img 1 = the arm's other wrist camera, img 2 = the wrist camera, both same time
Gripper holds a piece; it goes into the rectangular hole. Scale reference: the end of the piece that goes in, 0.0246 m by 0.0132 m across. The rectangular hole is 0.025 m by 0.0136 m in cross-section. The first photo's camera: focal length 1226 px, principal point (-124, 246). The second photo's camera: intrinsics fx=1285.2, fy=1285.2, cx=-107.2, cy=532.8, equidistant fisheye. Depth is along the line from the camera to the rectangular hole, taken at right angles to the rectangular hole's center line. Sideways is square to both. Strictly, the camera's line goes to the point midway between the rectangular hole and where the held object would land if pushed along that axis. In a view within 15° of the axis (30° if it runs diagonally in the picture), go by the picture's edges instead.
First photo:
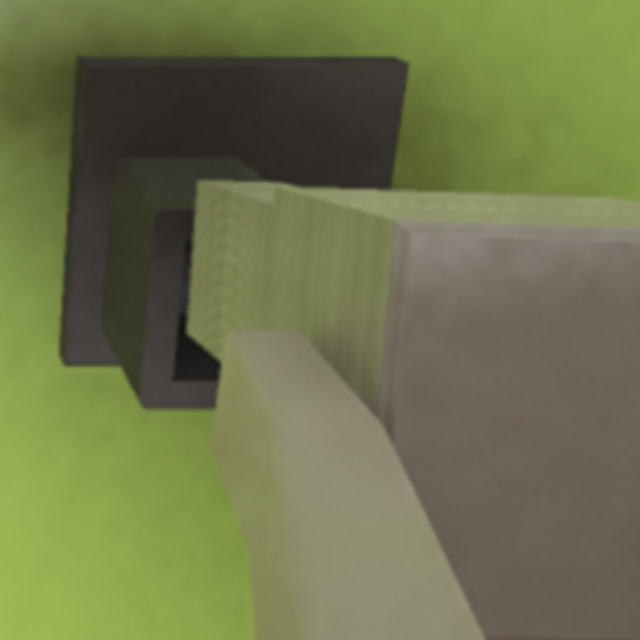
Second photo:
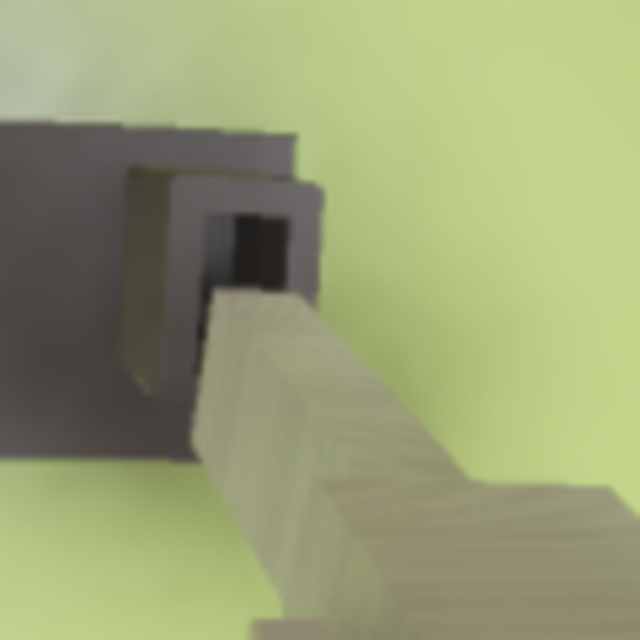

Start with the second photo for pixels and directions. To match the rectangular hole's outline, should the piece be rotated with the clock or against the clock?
against

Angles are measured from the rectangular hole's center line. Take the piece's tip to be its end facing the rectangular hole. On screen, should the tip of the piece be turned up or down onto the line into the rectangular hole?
down

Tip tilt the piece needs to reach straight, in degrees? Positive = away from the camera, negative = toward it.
+6°

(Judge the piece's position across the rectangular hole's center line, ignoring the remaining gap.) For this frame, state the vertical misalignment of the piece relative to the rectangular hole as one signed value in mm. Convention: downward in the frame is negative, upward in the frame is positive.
-9.2 mm
